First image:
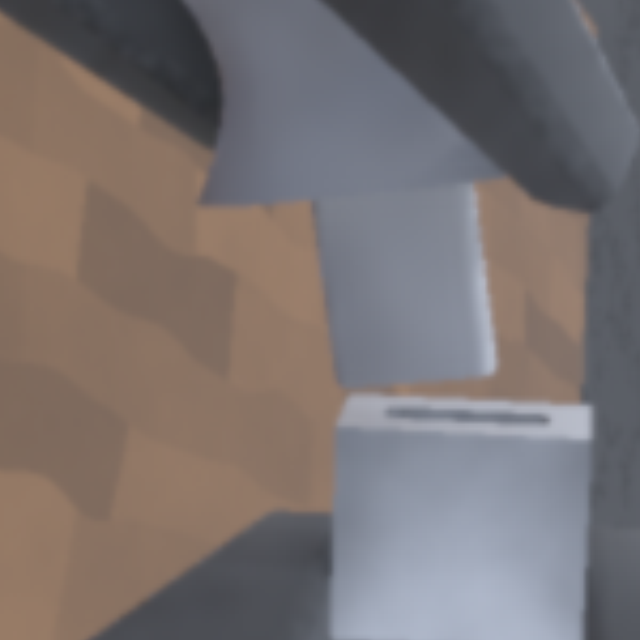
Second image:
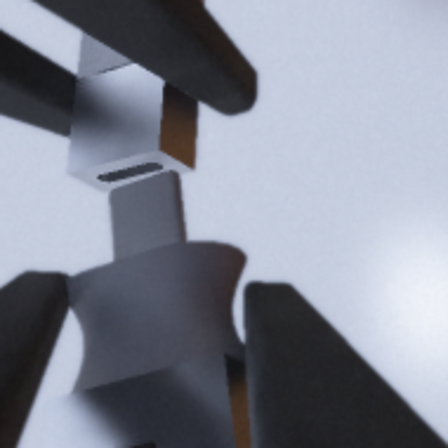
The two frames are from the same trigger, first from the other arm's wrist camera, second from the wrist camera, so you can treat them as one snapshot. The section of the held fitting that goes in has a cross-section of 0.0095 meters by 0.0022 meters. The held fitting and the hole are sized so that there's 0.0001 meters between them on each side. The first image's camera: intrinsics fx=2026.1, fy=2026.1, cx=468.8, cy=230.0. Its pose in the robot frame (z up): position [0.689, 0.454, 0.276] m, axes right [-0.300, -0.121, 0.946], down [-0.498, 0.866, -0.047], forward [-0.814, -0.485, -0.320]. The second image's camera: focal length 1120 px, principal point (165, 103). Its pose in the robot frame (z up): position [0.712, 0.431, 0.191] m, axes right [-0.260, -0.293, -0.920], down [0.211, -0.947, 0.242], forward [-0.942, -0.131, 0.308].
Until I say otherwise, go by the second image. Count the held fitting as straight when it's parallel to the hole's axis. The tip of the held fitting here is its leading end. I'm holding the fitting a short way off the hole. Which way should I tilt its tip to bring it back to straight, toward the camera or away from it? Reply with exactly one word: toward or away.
toward
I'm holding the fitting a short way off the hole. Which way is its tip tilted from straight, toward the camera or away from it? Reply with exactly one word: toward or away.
away
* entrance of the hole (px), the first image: (466, 416)
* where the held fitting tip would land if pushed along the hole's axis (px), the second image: (145, 165)
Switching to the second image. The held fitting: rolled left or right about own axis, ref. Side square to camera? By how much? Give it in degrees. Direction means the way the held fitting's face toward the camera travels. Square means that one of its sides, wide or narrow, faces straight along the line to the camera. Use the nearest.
left, 28°
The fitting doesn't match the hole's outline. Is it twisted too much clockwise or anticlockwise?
clockwise
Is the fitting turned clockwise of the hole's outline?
Yes.
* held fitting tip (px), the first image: (416, 379)
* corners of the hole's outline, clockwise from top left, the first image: (386, 406), (550, 414), (549, 426), (382, 417)
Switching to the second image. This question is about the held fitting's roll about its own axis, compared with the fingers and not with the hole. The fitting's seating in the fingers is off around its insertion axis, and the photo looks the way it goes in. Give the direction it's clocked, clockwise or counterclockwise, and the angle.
counterclockwise, 29°
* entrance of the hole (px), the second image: (129, 172)
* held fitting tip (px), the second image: (143, 183)
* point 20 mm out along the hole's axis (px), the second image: (115, 337)
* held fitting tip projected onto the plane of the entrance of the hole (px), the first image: (415, 416)
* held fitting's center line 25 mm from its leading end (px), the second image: (164, 394)
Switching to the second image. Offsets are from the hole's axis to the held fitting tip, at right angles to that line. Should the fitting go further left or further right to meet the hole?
left
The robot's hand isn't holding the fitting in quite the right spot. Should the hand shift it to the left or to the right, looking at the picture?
It should shift it to the left.
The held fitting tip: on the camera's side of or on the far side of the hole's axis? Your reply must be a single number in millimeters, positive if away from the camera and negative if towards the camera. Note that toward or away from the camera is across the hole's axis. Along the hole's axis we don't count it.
-2.5
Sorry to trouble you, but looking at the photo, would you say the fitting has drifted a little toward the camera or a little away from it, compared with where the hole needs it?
toward
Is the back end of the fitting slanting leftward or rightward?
It slants rightward.
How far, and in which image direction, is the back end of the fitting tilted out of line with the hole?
9° to the right
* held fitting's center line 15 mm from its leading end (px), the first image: (381, 118)
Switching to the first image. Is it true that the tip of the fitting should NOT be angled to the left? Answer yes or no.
no
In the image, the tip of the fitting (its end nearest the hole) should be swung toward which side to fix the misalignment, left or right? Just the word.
left
